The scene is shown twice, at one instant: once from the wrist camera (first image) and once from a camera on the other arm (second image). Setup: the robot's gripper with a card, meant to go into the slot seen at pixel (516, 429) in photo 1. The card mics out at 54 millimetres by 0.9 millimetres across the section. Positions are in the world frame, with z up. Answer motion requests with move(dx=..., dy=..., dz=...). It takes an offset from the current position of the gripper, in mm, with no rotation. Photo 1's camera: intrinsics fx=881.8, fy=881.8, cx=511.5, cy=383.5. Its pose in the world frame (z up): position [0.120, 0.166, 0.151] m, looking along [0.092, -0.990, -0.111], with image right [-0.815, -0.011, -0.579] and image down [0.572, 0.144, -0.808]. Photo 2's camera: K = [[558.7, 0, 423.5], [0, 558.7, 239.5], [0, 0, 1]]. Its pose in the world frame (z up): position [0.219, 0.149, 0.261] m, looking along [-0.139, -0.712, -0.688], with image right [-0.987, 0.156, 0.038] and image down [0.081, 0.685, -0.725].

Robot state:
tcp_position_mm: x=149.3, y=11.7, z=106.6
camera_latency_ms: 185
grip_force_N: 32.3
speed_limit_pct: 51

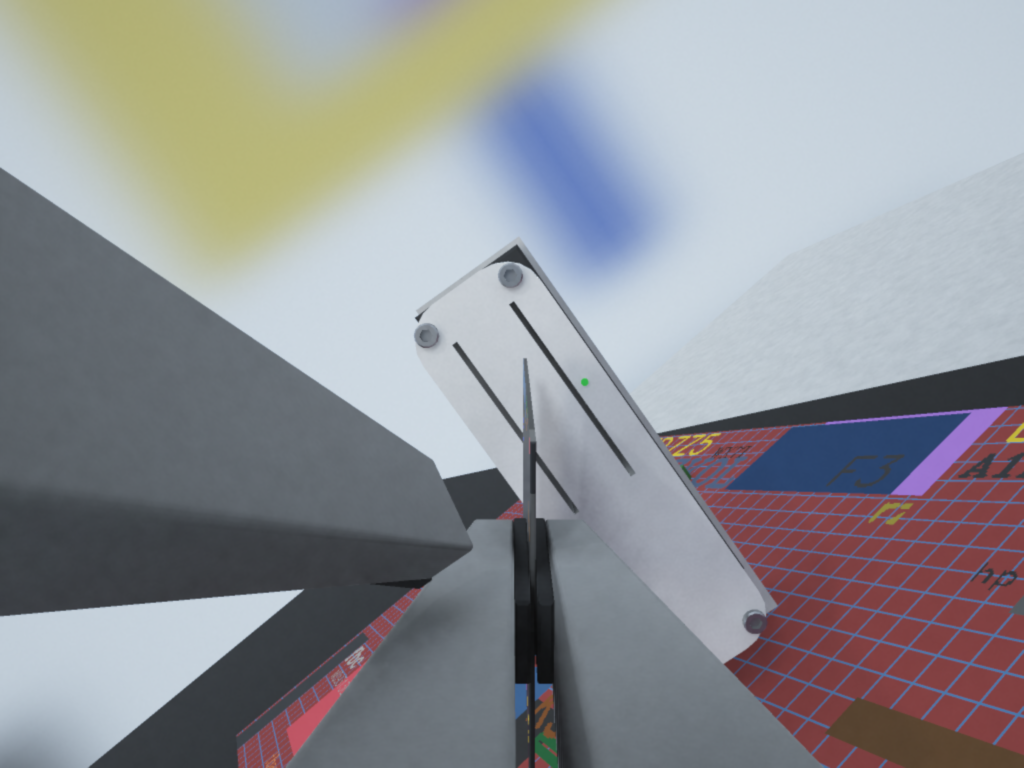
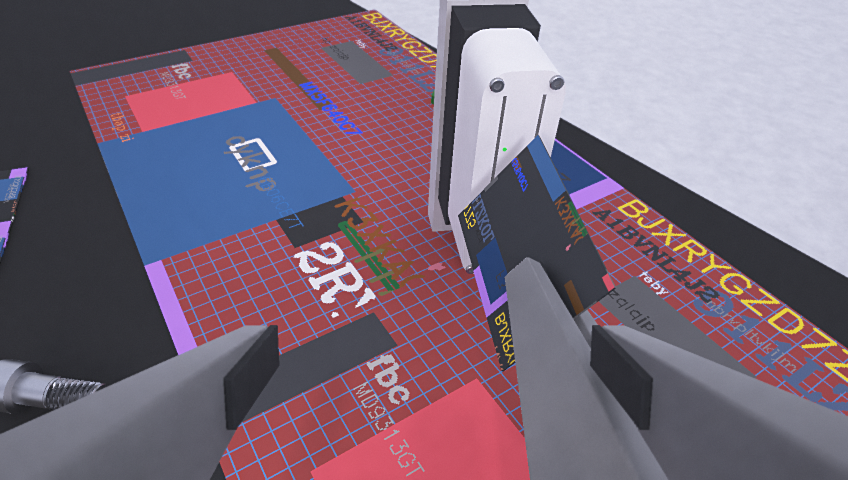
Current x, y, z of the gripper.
x=149.3, y=11.7, z=106.6
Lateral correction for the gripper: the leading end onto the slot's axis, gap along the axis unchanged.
move(dx=-2.3, dy=0.0, dz=6.9)
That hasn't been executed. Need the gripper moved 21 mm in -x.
move(dx=-21.0, dy=0.0, dz=0.0)
